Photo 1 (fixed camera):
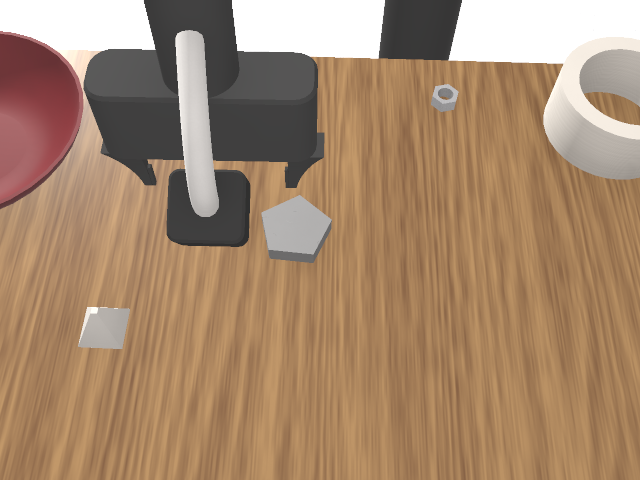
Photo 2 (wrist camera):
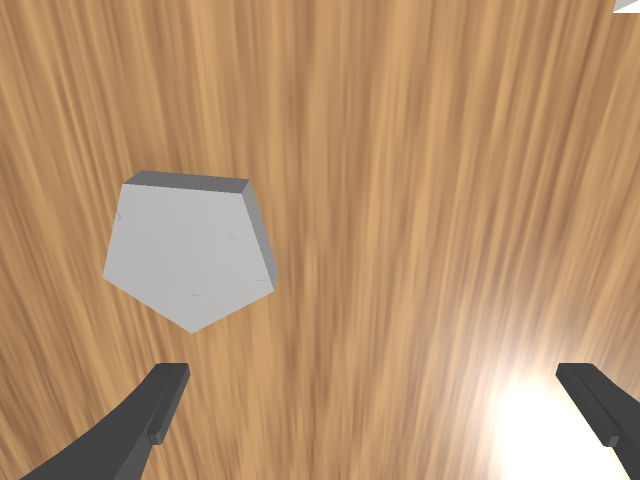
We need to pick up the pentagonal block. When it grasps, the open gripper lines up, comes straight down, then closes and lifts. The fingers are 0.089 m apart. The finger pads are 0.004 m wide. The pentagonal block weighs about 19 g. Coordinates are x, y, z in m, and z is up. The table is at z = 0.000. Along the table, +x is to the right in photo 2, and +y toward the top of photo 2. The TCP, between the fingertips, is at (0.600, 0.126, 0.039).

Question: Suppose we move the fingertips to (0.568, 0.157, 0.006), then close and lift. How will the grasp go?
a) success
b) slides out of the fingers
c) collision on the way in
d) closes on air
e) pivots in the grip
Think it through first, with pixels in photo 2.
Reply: Open fingertips: (101, 200) and (412, 197)
Their height above the table: 0.006 m
Way in: clear.
The fingers overlap it by 0.007 m from their tips.
They meet a corner or a slope.
That's too steep for friction to hold.
Answer: b

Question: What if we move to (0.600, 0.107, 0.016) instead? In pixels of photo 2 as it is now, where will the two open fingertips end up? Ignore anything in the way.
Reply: (220, 361) and (503, 361)
